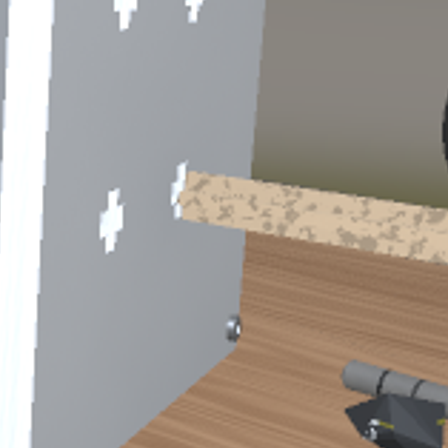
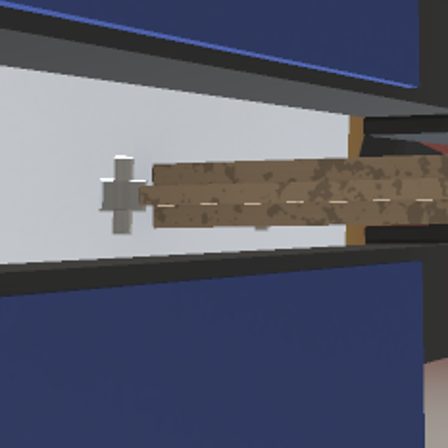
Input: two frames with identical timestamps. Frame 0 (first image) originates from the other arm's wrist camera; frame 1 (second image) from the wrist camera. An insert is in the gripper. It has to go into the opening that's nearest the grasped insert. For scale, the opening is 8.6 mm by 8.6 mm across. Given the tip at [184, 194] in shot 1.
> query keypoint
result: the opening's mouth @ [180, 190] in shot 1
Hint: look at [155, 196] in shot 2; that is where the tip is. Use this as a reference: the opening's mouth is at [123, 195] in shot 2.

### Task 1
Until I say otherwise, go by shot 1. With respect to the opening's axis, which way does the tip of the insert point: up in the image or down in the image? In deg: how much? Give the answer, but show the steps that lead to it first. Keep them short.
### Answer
Tip at [184, 194]
30 mm back along its center line: [378, 225]
If it were straight, that would be at [379, 216]
The difference has a component of 9.1 px down in the image
At about 6.67 px/mm, that's 9.1 / 6.67 = 1.4 mm
Its back end leans asin(1.4 / 30) = 3° that way, so its tip points up in the image
Answer: 3° up
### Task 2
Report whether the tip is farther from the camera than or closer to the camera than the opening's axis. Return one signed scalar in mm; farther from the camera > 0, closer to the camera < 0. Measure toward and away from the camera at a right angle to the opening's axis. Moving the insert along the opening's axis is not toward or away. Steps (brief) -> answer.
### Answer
Shot 1: tip at [184, 194], opening at [180, 190]
Shot 2: tip at [155, 196], opening at [123, 195]
Let g be the gap along the axis, d the offset away from shot 1's camera, and s the offset downward in shot 1
s ≈ 0.6 mm
In shot 1 it looks 0.6 mm out along the axis: 0.96 g + 0.29 d = 0.6
In shot 2 it looks 3.6 mm out along the axis: 0.82 g - 0.56 d + 0.09 s = 3.6
Solving: g = 1.8 mm, d = -3.8 mm
Answer: -3.8
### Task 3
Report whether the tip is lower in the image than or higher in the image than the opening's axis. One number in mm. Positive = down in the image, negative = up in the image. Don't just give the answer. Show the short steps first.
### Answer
Tip at [184, 194], opening at [180, 190]
Gap along the axis ≈ 1.8 mm
Pushed straight in, it lands at [173, 193]
Its miss has a component of 3.9 px down in the image
Scale that way ≈ 6.15 px/mm
Offset = 3.9 / 6.15 = 0.6 mm
Answer: 0.6
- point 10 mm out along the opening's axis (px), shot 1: [241, 197]
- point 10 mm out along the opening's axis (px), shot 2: [199, 197]
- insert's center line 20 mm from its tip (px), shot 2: [308, 192]
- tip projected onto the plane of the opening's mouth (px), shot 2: [142, 195]
